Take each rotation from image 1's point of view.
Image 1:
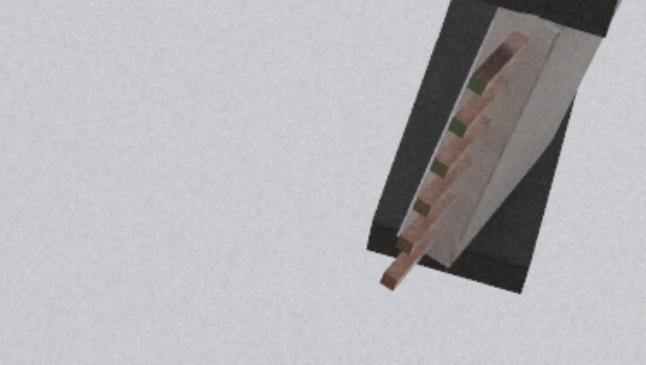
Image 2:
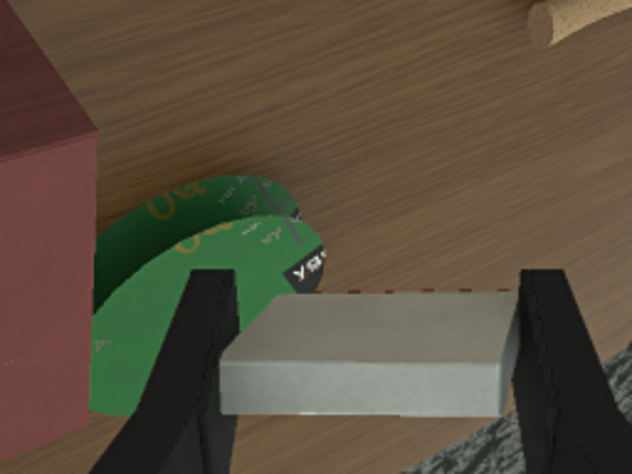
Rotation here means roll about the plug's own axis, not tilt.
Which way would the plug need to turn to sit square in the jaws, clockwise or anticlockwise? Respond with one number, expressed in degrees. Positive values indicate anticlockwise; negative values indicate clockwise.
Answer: 4
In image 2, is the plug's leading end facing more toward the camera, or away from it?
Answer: away
